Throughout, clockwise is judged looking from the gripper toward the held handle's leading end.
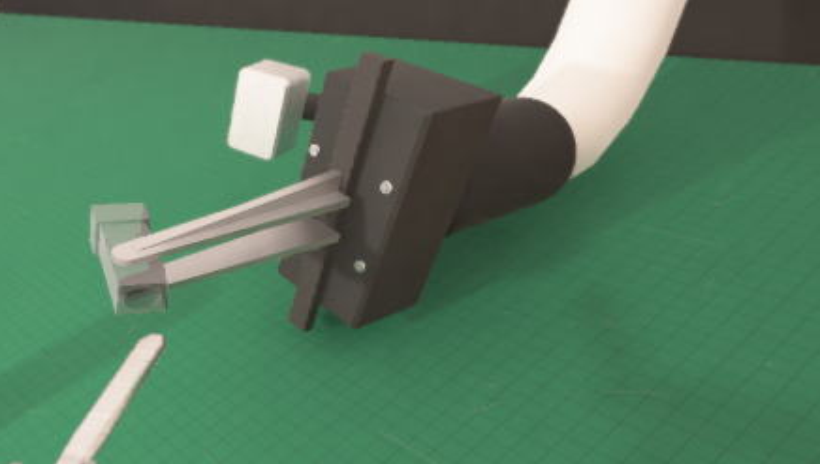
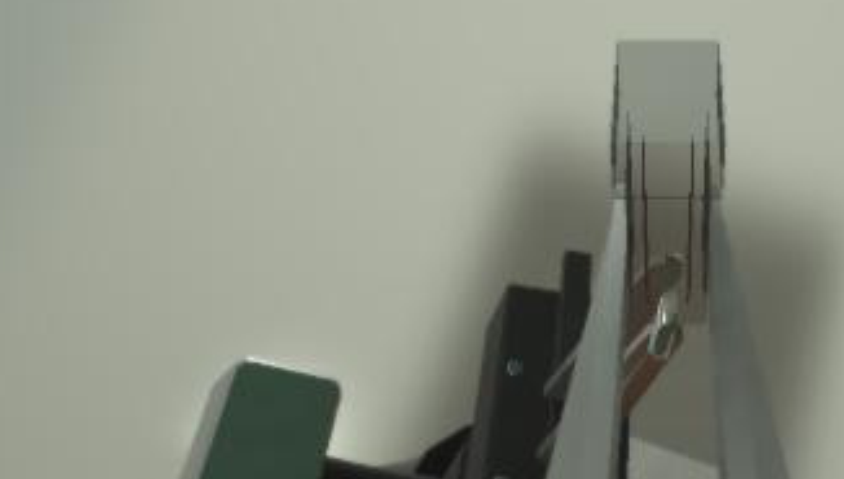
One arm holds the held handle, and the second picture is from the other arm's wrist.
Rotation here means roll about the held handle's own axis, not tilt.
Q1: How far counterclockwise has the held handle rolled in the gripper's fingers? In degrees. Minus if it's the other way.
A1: 17
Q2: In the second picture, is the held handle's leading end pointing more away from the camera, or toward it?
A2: Toward
